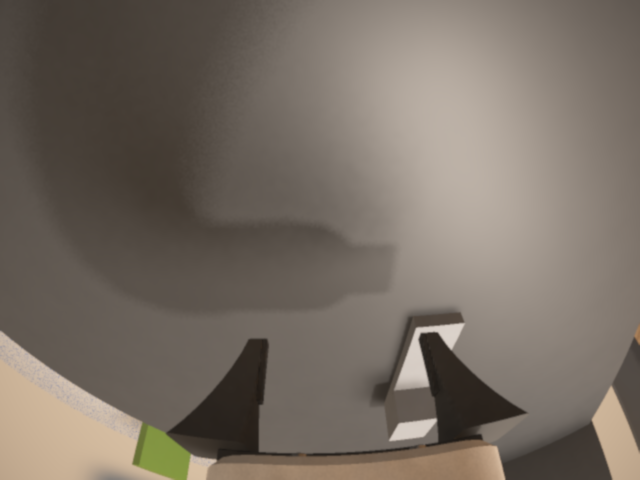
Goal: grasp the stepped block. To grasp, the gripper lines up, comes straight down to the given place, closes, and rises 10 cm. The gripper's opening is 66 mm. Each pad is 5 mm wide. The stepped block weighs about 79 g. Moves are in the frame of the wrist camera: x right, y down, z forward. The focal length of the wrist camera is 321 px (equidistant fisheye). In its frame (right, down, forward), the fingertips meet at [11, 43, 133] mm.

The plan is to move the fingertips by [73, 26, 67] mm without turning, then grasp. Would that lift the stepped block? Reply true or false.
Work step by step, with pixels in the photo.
Open fingertips: [396, 345] and [484, 336]
Their height above the table: 5 mm
Way in: clear.
The fingers overlap it by 4 mm from their tips.
Width at the pads: 32 mm
Once gripped, the pads press on it about 5° from head-on.
Weight: about 79 g
Center of mass: [413, 396], 67 mm horizontally from the middle of where it's gripped
The pads can hold that.
Answer: true

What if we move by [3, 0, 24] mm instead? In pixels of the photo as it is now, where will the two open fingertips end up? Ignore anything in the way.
[282, 327] and [411, 322]

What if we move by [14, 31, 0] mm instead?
[300, 405] and [440, 395]
